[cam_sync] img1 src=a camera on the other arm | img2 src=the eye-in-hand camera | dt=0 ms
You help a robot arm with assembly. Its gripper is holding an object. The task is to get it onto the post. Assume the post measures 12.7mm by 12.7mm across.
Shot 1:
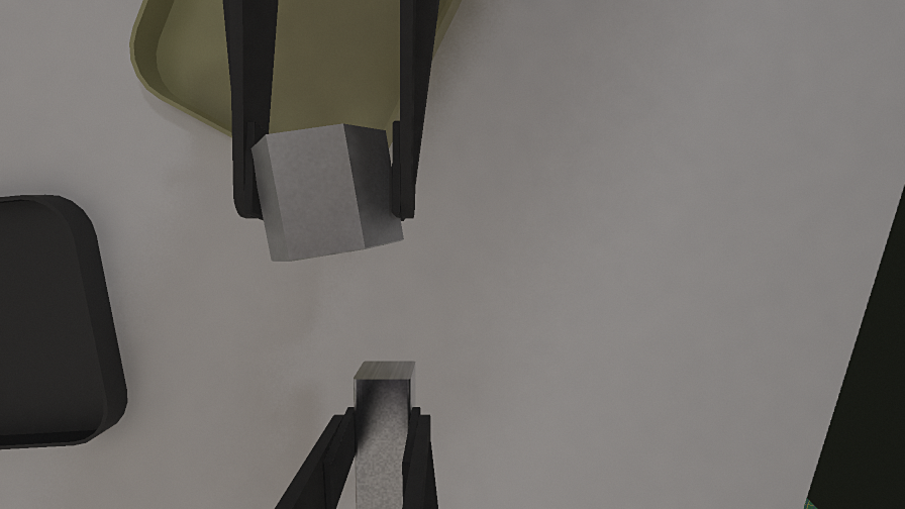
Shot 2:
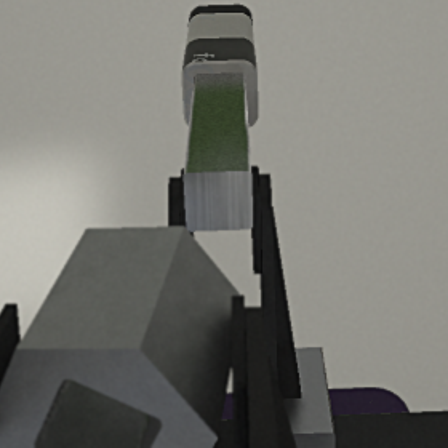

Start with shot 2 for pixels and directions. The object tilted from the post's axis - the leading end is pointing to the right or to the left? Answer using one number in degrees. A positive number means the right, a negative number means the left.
9

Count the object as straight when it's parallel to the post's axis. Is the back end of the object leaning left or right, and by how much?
Left, 9°

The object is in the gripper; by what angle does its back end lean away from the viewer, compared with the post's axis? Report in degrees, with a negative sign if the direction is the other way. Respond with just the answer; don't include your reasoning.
1
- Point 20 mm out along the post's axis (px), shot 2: [217, 267]
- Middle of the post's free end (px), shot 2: [218, 201]
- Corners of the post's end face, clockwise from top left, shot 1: [363, 360], [415, 360], [410, 379], [352, 379]
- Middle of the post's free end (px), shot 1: [385, 369]
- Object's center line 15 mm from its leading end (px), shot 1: [326, 185]
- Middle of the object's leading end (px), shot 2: [148, 299]
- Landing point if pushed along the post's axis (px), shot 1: [341, 369]

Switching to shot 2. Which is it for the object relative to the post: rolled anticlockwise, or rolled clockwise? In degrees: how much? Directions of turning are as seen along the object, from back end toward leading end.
25° clockwise
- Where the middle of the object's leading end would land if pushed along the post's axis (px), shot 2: [162, 202]
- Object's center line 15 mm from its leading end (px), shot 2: [120, 373]
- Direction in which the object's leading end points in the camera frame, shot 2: [0.13, -0.33, 0.93]
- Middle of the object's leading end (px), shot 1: [338, 251]

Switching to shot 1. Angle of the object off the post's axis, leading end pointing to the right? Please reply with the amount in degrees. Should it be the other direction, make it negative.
9

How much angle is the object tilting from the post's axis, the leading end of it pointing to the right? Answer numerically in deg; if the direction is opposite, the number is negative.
9
